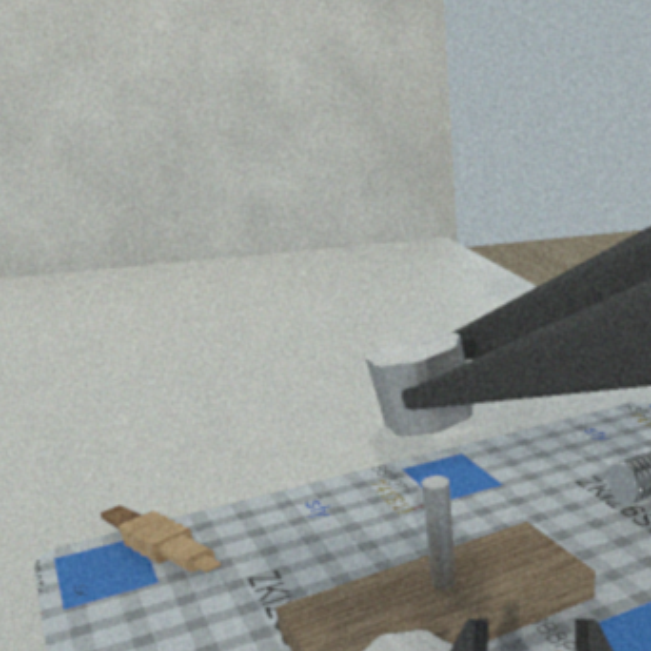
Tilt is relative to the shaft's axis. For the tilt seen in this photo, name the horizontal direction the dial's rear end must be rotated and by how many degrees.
Right, 9°
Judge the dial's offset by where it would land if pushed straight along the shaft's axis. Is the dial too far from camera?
Yes
